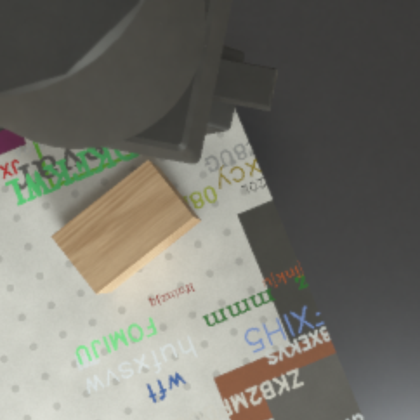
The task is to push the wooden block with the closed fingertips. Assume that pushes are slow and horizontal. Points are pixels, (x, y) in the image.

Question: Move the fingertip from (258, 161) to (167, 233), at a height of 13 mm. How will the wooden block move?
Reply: It slides, and turns clockwise by about 30° (seen from above).
